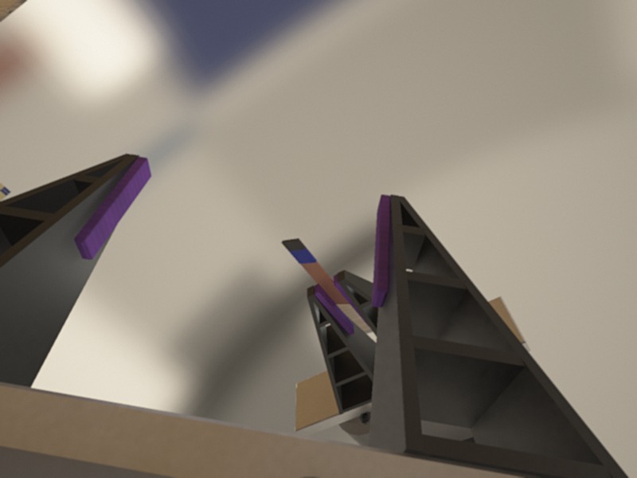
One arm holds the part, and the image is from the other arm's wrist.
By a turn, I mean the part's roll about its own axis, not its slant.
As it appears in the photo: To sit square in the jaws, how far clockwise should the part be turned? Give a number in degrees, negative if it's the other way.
-30.8
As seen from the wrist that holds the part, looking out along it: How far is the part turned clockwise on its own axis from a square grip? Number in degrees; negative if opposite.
-30.8
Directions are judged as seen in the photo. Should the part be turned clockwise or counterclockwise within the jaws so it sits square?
counterclockwise
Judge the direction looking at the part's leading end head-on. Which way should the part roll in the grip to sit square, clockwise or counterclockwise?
counterclockwise
